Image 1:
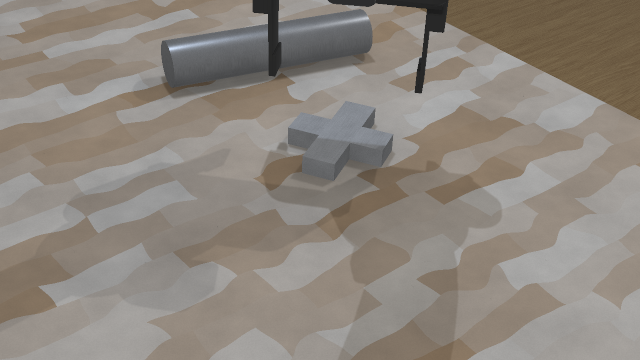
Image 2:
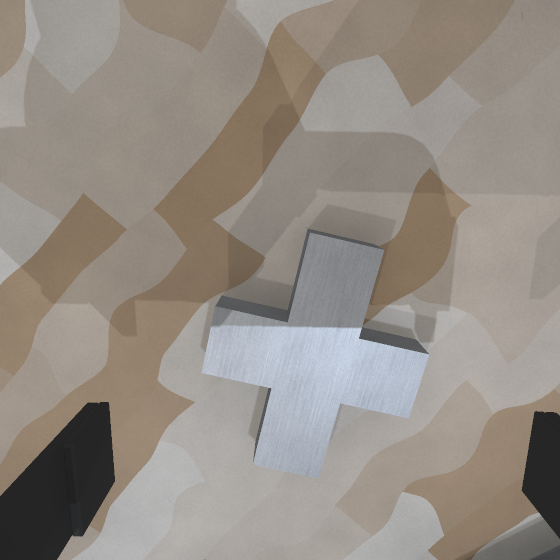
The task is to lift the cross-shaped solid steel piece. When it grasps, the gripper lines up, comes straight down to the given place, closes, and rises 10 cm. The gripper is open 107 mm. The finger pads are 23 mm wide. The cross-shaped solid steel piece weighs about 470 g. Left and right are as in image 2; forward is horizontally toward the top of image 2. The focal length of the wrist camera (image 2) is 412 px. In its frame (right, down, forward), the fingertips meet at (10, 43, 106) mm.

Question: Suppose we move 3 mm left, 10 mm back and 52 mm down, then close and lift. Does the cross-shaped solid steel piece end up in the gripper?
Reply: Yes.

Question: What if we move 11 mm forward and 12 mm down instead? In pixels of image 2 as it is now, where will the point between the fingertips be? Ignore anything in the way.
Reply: (316, 386)

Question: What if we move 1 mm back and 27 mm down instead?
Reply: (311, 400)

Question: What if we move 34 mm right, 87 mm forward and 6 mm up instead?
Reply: (499, 73)

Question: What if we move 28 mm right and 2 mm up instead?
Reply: (431, 451)

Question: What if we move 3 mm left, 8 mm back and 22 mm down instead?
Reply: (303, 426)

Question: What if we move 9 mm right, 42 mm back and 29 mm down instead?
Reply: (337, 502)

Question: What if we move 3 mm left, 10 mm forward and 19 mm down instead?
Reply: (303, 378)

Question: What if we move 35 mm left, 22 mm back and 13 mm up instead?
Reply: (176, 559)
